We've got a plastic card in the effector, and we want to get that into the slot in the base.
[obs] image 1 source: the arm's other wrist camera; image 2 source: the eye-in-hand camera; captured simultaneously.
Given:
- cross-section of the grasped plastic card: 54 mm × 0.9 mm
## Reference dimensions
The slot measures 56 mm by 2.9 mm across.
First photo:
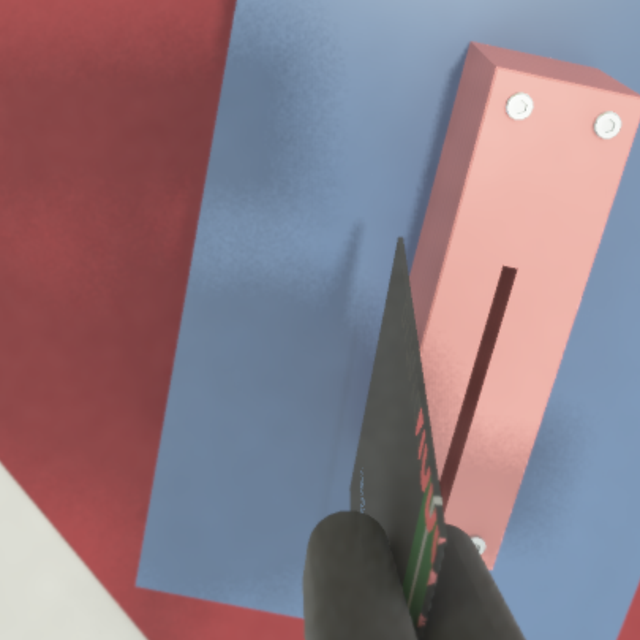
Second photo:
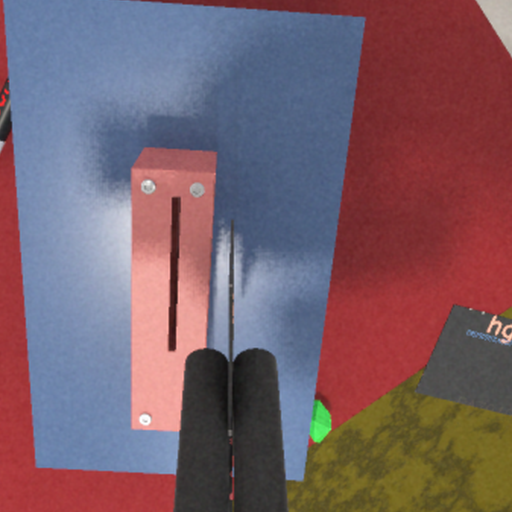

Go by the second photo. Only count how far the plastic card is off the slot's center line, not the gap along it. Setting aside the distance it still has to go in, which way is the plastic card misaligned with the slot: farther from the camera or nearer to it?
Farther
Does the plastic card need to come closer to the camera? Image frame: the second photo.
Yes.
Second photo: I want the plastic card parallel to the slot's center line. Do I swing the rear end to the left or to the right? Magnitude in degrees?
right, 1°
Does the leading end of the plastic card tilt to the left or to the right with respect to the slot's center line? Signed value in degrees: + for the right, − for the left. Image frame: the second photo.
1
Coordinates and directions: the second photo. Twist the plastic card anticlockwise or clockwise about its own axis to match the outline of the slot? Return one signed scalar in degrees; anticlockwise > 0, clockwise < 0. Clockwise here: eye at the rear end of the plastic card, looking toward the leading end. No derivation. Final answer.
-4
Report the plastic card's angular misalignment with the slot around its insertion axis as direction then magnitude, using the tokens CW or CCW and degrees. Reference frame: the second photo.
CCW 4
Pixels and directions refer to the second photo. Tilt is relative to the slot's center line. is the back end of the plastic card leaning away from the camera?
no
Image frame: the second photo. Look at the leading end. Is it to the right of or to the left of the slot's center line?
right
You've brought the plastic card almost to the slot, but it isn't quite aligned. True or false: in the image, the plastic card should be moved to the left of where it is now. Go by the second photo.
True
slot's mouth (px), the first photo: [470, 402]
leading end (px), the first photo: [374, 370]
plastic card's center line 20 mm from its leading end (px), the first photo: [378, 426]
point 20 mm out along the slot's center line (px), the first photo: [483, 450]
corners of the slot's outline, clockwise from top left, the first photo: [502, 265], [518, 268], [440, 525], [427, 522]
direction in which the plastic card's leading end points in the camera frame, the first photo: [0.04, -0.47, 0.88]
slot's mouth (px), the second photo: [174, 278]
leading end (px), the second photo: [232, 299]
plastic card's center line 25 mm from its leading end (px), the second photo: [231, 323]
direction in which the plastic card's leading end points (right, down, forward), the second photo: [0.01, -0.35, 0.94]
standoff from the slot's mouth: 4.7 mm
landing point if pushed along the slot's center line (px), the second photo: [232, 294]
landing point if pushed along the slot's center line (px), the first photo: [373, 360]
